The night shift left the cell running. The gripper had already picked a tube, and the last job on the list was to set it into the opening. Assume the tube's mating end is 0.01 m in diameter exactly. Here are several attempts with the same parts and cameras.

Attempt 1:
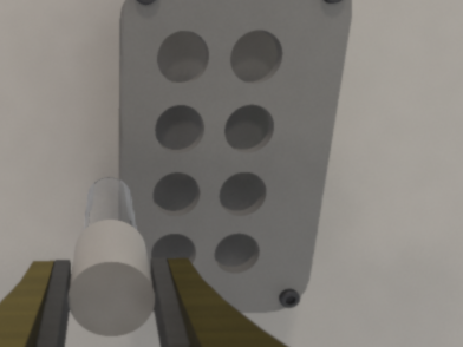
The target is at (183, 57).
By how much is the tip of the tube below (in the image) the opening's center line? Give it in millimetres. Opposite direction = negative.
29.8

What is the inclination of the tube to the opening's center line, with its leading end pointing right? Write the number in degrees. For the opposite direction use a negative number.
0.0

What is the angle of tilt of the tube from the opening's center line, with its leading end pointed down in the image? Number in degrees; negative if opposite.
0.0
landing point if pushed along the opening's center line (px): (108, 176)

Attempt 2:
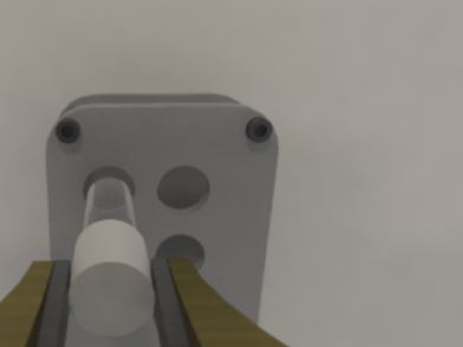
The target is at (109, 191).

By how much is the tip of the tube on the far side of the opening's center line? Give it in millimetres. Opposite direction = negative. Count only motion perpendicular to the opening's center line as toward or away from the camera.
0.0

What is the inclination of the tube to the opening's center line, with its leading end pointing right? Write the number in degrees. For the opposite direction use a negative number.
0.0

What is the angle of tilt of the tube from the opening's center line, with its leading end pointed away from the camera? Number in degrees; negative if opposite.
0.0
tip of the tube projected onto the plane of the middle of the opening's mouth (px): (109, 191)

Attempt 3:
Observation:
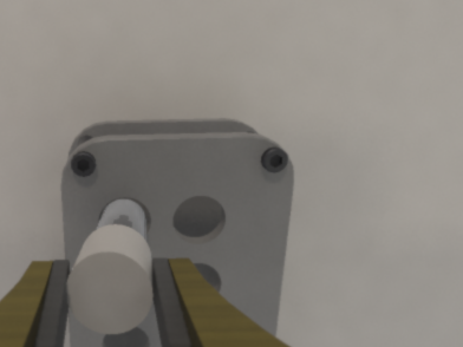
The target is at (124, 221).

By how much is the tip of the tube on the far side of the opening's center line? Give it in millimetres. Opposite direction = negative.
-1.6

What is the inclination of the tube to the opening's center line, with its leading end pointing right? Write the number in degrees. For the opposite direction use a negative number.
4.4

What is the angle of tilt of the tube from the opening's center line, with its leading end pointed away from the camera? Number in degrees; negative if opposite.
9.8
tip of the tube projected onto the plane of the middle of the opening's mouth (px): (123, 215)

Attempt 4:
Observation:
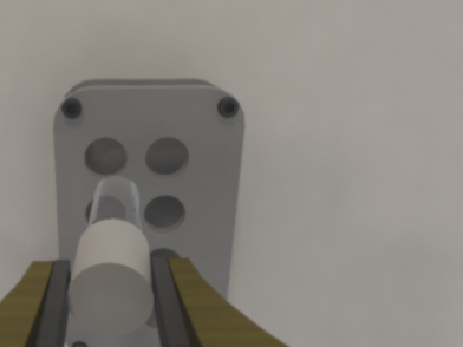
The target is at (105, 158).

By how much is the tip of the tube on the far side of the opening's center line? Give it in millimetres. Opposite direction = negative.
0.5

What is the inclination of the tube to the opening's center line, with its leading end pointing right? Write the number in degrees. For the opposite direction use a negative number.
2.7

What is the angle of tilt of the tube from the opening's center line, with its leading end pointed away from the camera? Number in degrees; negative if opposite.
0.2
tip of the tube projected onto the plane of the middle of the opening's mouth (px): (114, 160)
